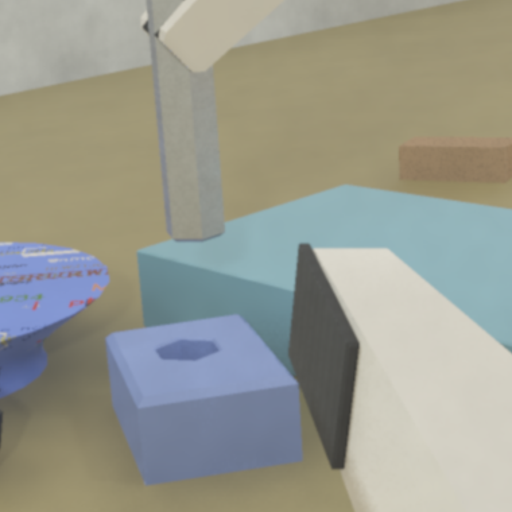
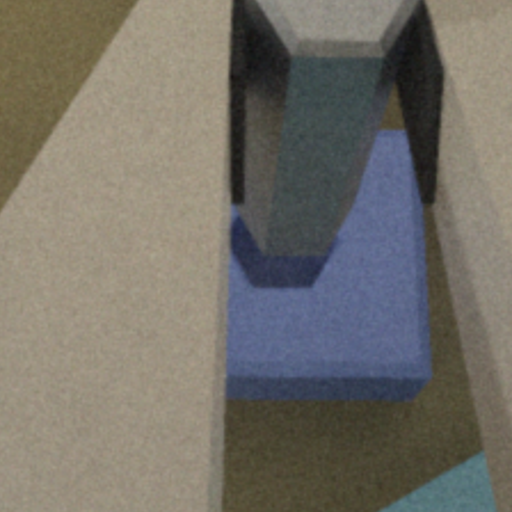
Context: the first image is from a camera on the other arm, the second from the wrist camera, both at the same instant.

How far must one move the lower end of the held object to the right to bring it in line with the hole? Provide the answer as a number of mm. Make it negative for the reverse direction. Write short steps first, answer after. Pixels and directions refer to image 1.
Tip at (196, 235), hole at (187, 348)
Gap along the axis ≈ 28.7 mm
Pushed straight in, it lands at (205, 345)
Its miss has a component of 17.9 px to the right
Scale that way ≈ 4.02 px/mm
Offset = 17.9 / 4.02 = 4.5 mm
Answer: -4.5
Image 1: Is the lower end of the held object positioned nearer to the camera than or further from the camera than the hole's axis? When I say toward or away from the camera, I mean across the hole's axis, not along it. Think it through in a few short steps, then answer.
Image 1: tip at (196, 235), hole at (187, 348)
Image 2: tip at (293, 208), hole at (282, 237)
Let g be the gap along the axis, d the offset away from image 1's camera, and s the offset to the right in image 1
s ≈ 4.4 mm
In image 1 it looks 27.1 mm out along the axis: 0.94 g + 0.35 d = 27.1
In image 2 it looks 0.7 mm across the axis (right is positive): 1.0 d - 0.01 s = 0.7
Solving: g = 28.6 mm, d = 0.7 mm
Answer: further
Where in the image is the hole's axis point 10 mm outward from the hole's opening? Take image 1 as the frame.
(184, 310)
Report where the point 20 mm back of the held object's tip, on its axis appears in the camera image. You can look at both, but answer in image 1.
(189, 154)
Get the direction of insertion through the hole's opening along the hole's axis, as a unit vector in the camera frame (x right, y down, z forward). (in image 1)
[0.12, 0.94, 0.33]
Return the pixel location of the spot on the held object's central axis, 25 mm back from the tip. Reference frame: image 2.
(306, 137)
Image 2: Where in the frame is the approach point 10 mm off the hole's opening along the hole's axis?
(286, 217)
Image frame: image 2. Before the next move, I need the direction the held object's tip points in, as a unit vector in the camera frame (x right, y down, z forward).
[-0.03, 0.41, 0.91]
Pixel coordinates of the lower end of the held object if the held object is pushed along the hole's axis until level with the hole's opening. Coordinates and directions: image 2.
(281, 267)
